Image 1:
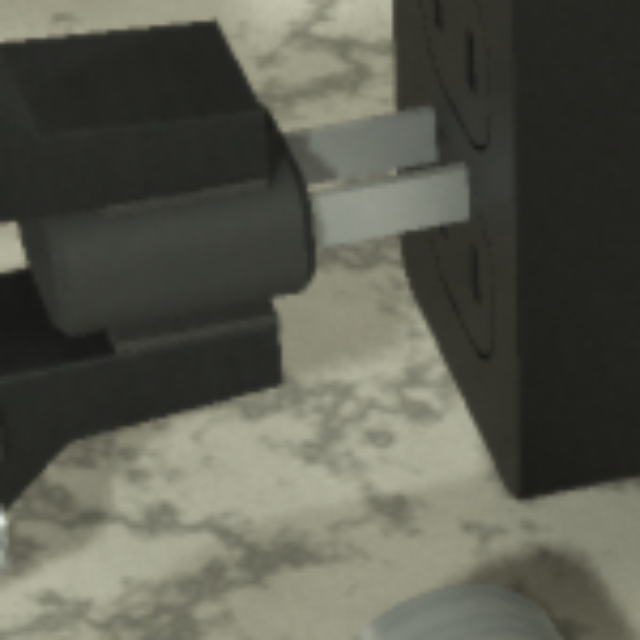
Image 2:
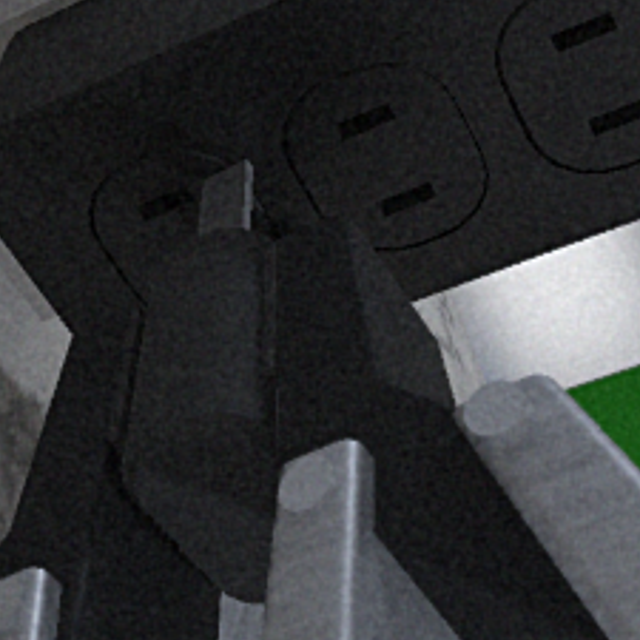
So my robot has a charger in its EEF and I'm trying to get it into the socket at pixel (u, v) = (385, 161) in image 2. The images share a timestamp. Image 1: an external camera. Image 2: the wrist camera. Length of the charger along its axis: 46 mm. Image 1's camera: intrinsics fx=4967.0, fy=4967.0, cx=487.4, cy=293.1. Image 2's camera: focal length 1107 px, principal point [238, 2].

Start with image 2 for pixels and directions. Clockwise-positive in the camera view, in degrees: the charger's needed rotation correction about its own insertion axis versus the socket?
4°
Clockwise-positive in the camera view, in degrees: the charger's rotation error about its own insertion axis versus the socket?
-4°
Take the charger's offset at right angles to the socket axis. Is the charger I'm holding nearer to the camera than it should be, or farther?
It's farther than it should be.
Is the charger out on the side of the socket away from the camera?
Yes
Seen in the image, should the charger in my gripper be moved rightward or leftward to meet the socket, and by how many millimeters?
Rightward, 16.5 mm
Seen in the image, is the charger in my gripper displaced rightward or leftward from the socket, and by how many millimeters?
Leftward, 16.5 mm
